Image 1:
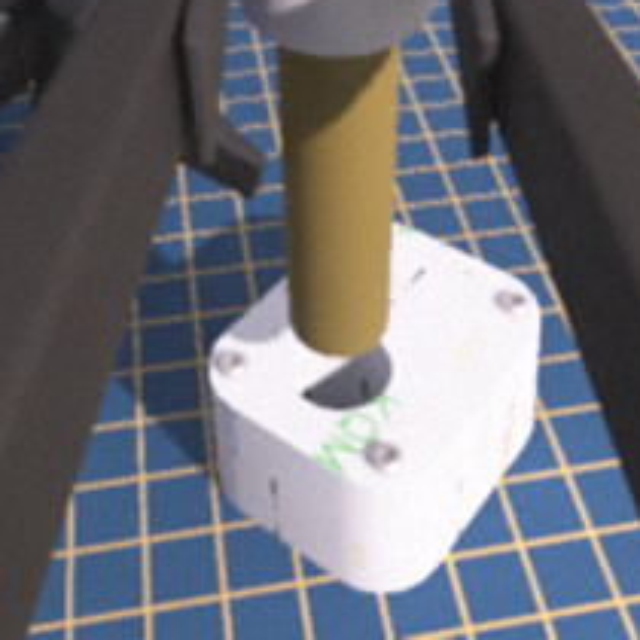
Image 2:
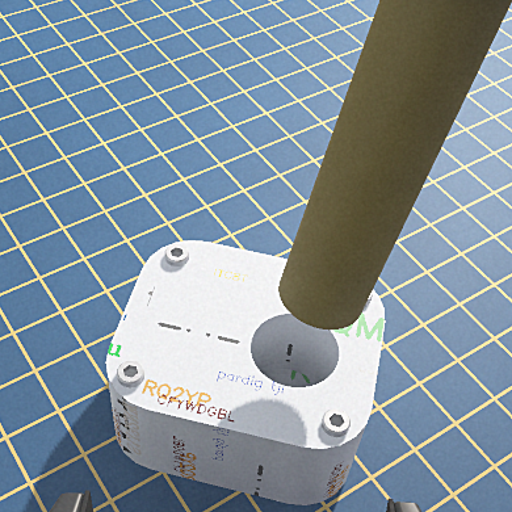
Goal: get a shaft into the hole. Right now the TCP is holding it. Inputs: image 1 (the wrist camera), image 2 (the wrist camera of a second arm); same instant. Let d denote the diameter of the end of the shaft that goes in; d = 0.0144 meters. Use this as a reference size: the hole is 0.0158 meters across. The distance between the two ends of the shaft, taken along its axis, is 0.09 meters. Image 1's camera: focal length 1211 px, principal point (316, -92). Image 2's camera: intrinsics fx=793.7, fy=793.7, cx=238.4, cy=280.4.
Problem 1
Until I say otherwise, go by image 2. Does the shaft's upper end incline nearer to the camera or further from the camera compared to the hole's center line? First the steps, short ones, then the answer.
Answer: Tip at (320, 296)
30 mm back along its center line: (381, 151)
If it were straight, that would be at (350, 159)
The difference has a component of 16.0 px further from the camera
At about 4.84 px/mm, that's 16.0 / 4.84 = 3.3 mm
Its upper end leans asin(3.3 / 30) = 6° that way, so its tip points nearer to the camera
Answer: Further

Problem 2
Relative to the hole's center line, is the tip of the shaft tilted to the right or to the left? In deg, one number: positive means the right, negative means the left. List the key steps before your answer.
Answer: Tip at (320, 296)
30 mm back along its center line: (381, 151)
If it were straight, that would be at (350, 159)
The difference has a component of 28.8 px to the right
At about 7.37 px/mm, that's 28.8 / 7.37 = 3.9 mm
Its upper end leans asin(3.9 / 30) = 7° that way, so its tip points to the left
Answer: -7

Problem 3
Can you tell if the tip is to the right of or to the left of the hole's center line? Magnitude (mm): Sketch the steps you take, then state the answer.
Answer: Tip at (320, 296), hole at (294, 349)
Gap along the axis ≈ 13.8 mm
Pushed straight in, it lands at (310, 343)
Its miss has a component of 14.0 px to the right
Scale that way ≈ 5.65 px/mm
Offset = 14.0 / 5.65 = 2.5 mm
Answer: 2.5 mm right

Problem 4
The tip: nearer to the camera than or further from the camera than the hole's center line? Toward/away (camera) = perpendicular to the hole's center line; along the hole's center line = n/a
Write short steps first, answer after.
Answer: Image 2: tip at (320, 296), hole at (294, 349)
Image 1: tip at (339, 313), hole at (340, 367)
Let g be the gap along the axis, d the offset away from image 2's camera, and s the offset to the right in image 2
s ≈ 2.5 mm
In image 2 it looks 9.4 mm out along the axis: 0.57 g + 0.82 d - 0.01 s = 9.4
In image 1 it looks 7.2 mm out along the axis: 0.68 g - 0.44 d - 0.59 s = 7.2
Solving: g = 13.9 mm, d = 1.8 mm
Answer: Further
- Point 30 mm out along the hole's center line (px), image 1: (336, 209)
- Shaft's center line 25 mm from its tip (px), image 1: (338, 195)
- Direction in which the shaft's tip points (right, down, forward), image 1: [0.01, 0.81, 0.59]
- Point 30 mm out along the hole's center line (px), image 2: (317, 234)
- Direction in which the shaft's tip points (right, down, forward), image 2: [-0.20, 0.68, 0.71]
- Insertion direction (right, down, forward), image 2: [-0.05, 0.63, 0.77]
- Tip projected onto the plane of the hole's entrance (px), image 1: (340, 384)
